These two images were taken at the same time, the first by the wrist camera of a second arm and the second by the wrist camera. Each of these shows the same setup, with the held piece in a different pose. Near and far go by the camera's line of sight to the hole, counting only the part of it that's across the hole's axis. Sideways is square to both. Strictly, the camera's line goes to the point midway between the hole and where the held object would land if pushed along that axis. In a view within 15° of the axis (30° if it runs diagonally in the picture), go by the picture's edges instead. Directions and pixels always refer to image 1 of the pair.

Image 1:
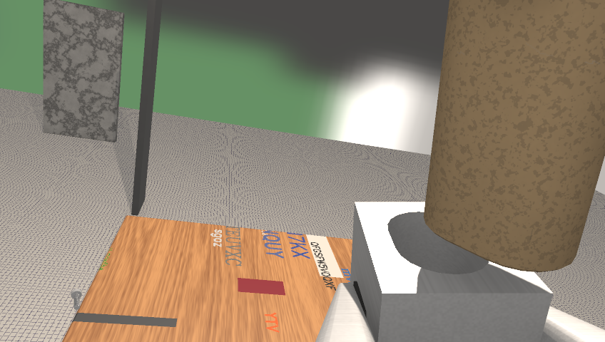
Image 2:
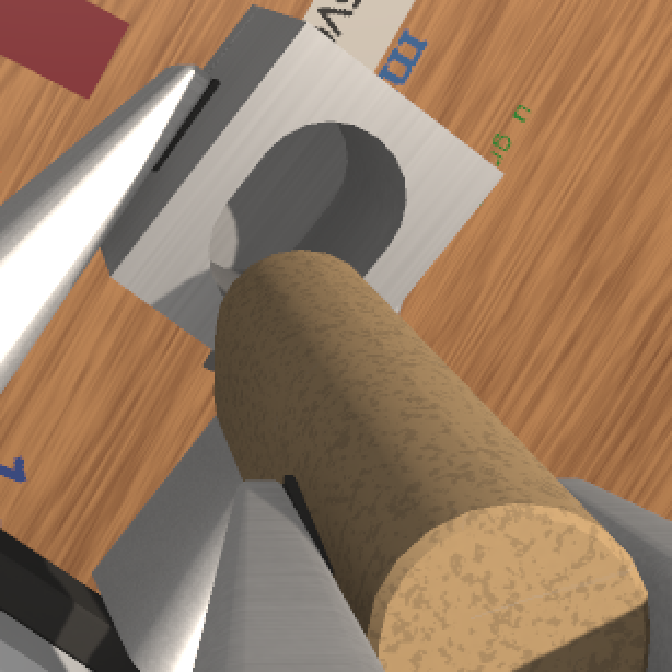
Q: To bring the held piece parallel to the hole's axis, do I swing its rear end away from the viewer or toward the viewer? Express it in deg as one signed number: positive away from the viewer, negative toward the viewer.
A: 1

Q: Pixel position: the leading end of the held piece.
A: [493, 234]

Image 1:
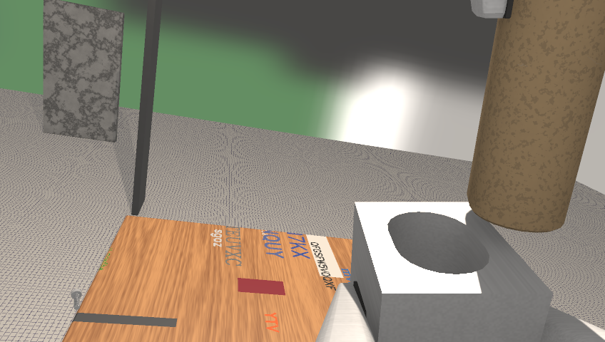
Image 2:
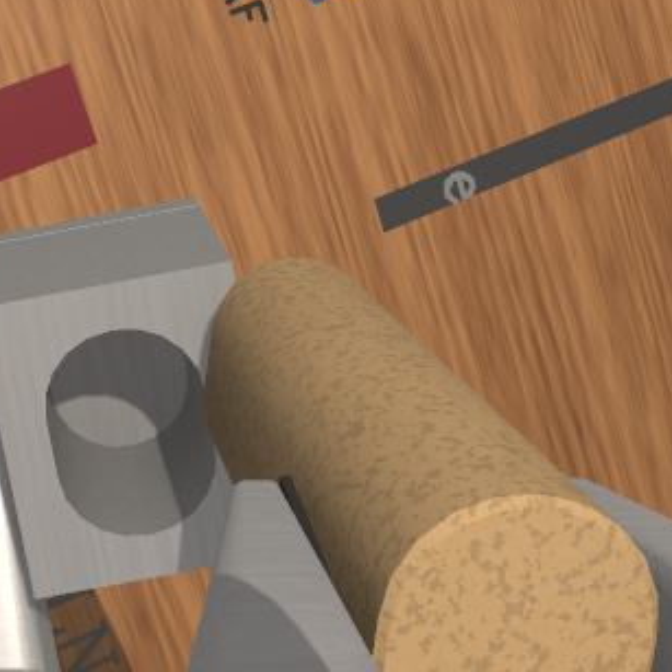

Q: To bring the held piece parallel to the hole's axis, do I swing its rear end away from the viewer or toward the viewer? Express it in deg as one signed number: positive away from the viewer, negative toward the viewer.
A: -3

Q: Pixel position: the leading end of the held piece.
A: [511, 207]

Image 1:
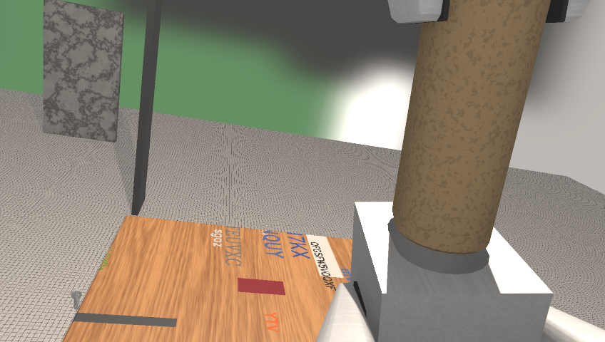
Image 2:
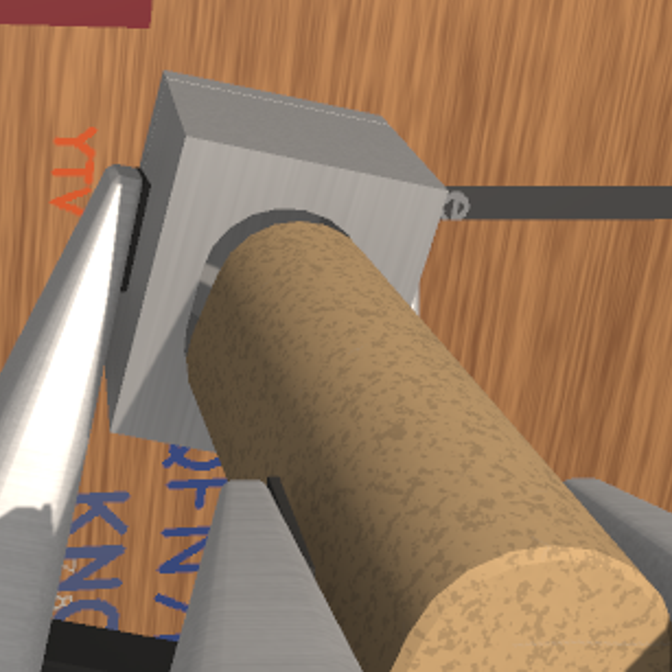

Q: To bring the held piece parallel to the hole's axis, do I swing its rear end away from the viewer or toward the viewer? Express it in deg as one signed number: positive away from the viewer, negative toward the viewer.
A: -3

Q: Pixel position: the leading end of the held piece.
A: [436, 224]

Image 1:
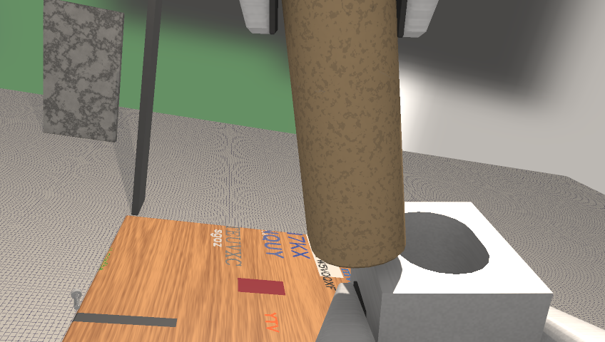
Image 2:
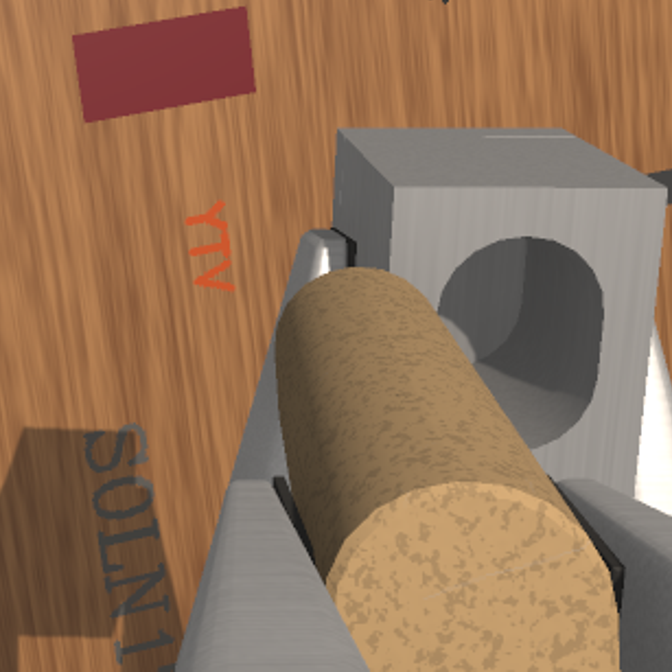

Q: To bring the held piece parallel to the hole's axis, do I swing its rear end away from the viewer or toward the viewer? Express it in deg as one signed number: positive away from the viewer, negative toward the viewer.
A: -4

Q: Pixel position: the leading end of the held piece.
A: [353, 239]
